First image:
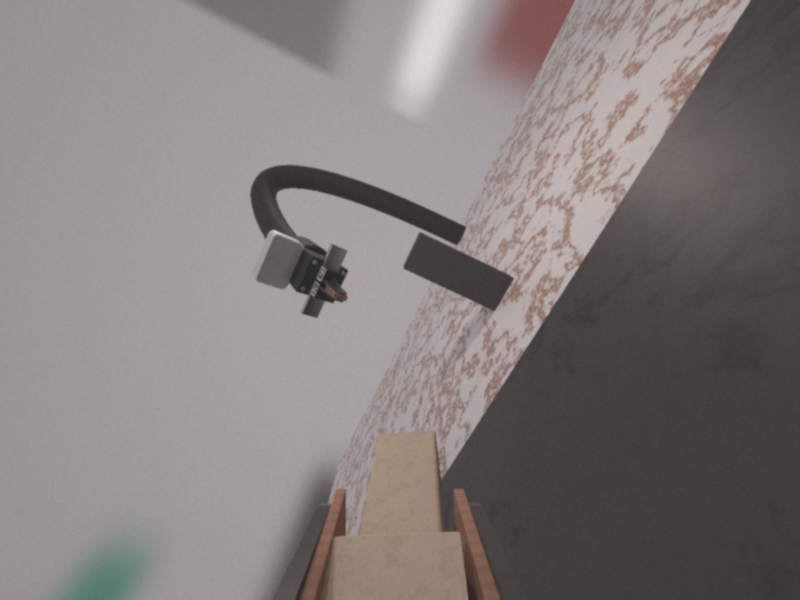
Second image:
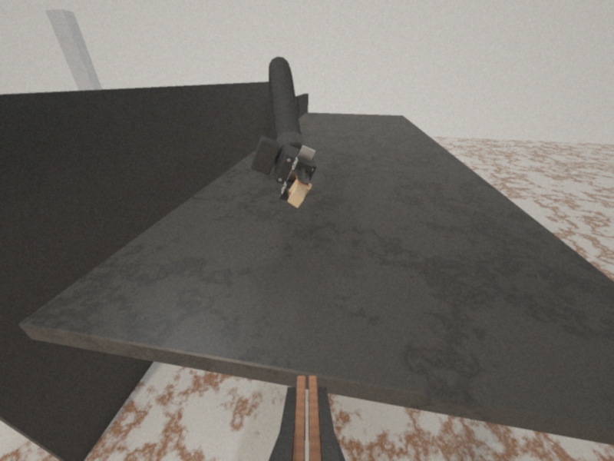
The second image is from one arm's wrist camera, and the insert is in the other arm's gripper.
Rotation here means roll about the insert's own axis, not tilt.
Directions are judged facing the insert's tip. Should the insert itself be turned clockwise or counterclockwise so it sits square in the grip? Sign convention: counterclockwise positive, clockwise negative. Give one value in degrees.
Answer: 7
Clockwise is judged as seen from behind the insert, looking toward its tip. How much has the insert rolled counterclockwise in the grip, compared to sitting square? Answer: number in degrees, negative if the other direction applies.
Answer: 7
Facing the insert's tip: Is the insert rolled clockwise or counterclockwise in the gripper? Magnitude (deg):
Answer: 7° clockwise
